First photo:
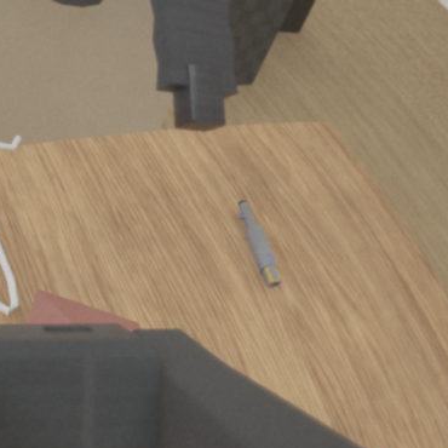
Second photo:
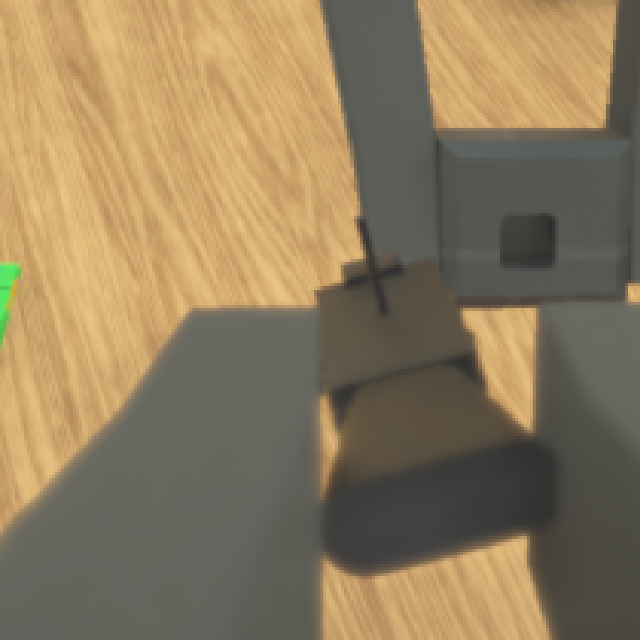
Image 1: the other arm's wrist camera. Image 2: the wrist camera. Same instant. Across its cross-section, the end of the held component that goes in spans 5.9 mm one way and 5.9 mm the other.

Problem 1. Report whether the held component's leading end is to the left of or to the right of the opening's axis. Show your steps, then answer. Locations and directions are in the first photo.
Leading end at [200, 127], opening at [68, 328]
Gap along the axis ≈ 29.3 mm
Pushed straight in, it lands at [201, 328]
Its miss has a component of 133.9 px to the right
Scale that way ≈ 6.96 px/mm
Offset = 133.9 / 6.96 = 19.2 mm
=> right

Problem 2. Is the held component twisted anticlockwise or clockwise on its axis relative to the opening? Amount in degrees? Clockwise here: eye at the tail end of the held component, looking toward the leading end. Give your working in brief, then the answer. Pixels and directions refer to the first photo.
Across its leading end, its midline runs from [182, 125] to [216, 128]
Matched to the opening, that would run from [180, 126] to [219, 128]
So it's rolled about 14° anticlockwise
=> 14 degrees anticlockwise

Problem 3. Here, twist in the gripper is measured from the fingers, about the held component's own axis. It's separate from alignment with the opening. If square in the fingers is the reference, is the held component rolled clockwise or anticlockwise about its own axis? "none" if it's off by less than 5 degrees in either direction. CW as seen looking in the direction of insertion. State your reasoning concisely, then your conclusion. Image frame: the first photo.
Across its leading end, its midline runs from [182, 125] to [216, 128]
Square in the fingers, that would run from [180, 126] to [219, 128]
So it's rolled about 14° anticlockwise
=> anticlockwise

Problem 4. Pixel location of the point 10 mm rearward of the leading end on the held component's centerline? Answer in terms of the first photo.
[195, 62]

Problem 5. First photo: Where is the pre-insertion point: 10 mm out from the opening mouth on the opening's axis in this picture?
[68, 258]

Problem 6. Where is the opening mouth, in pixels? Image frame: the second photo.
[528, 242]

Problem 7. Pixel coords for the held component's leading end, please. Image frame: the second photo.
[375, 284]

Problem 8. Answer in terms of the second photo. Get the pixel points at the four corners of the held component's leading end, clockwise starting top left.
[338, 264], [396, 248], [412, 305], [354, 320]

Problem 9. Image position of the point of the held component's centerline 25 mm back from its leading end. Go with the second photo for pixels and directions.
[393, 343]

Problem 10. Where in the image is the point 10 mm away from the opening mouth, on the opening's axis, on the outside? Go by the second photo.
[541, 257]

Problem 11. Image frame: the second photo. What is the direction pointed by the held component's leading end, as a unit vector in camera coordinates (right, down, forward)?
[-0.03, -0.21, 0.98]

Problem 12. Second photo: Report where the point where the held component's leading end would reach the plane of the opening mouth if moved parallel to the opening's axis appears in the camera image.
[365, 234]

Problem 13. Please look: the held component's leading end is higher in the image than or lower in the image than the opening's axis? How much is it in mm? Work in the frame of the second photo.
0.9 mm higher

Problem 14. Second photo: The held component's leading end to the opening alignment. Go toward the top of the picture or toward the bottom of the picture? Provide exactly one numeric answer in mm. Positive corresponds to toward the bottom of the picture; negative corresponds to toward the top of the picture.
+0.9
